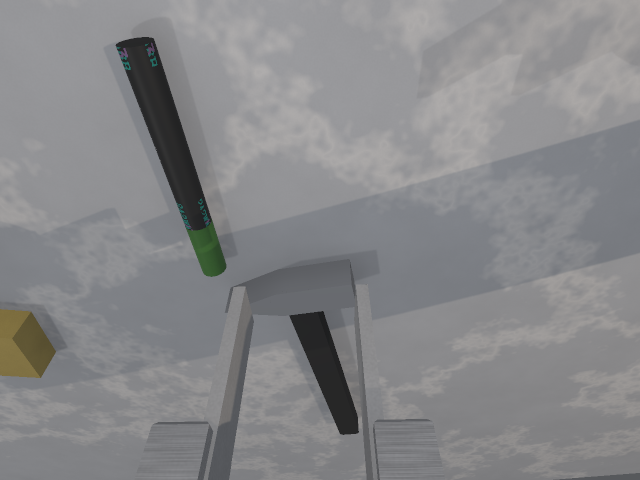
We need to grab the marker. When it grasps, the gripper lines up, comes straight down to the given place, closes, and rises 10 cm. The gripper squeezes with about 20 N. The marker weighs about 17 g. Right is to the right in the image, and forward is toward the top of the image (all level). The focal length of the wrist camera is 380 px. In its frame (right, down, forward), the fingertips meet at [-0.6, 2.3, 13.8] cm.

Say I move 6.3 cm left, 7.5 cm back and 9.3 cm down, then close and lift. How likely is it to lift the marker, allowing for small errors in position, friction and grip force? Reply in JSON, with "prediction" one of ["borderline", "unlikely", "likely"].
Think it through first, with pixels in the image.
Open fingertips: [189, 265] and [245, 263]
Their height above the table: 0.6 cm
Way in: clear.
The fingers overlap it by 1.0 cm from their tips.
Width at the pads: 1.6 cm
Once gripped, the pads press on it head-on.
Weight: about 17 g
Center of mass: [183, 180], 6.5 cm horizontally from the middle of where it's gripped
The pads can hold that.
Answer: {"prediction": "likely"}

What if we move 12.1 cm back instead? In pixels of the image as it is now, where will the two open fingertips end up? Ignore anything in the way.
[275, 437] and [341, 437]

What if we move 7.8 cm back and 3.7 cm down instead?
[275, 339] and [342, 337]

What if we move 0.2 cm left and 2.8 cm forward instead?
[231, 247] and [353, 244]

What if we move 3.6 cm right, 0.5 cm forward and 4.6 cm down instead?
[344, 214] and [430, 212]

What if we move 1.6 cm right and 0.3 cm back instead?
[295, 309] and [399, 308]

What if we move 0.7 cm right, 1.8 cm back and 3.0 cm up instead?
[265, 408] and [378, 406]

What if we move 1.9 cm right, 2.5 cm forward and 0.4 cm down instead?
[301, 248] and [418, 245]
